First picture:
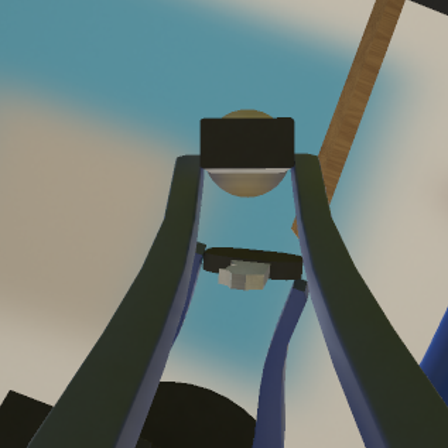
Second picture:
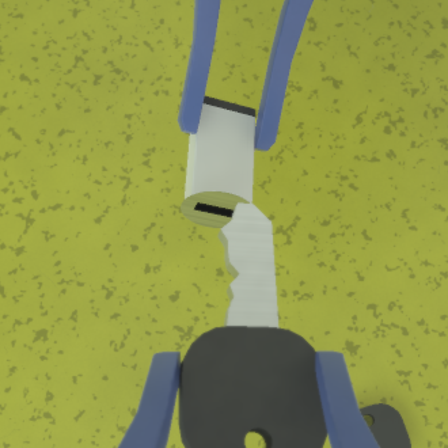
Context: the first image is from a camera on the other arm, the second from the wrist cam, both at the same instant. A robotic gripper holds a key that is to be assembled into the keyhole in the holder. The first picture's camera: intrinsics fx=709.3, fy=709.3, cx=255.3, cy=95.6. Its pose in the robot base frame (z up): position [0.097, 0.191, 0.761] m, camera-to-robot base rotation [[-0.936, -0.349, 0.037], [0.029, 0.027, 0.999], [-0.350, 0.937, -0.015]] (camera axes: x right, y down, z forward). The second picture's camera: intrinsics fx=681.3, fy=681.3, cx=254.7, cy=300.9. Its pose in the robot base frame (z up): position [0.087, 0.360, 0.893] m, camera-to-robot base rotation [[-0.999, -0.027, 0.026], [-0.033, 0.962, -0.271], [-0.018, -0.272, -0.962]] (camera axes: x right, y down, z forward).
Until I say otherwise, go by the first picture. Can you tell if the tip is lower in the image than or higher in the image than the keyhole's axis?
lower

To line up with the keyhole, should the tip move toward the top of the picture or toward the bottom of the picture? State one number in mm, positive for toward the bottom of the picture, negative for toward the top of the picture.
-21.9

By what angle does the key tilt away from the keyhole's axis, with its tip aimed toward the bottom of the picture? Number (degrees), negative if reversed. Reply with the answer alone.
0.5

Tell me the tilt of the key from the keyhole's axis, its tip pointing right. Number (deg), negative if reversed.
-5.4

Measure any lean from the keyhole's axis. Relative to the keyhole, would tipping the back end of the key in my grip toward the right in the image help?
No

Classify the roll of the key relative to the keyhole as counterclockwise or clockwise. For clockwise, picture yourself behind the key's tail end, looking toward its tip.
counterclockwise

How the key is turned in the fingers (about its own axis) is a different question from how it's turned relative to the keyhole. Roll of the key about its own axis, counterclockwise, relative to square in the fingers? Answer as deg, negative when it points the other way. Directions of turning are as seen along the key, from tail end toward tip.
-14.1
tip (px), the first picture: x=238, y=281
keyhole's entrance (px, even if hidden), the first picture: x=247, y=153
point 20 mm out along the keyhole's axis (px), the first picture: x=247, y=158
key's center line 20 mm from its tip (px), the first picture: x=248, y=268
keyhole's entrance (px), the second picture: x=217, y=210
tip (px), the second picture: x=243, y=207
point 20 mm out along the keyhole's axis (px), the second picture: x=211, y=304
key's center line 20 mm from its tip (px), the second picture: x=249, y=324
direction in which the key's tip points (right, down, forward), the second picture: [-0.05, -0.94, 0.34]
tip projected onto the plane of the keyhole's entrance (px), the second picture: x=246, y=148
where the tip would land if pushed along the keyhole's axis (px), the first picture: x=237, y=290
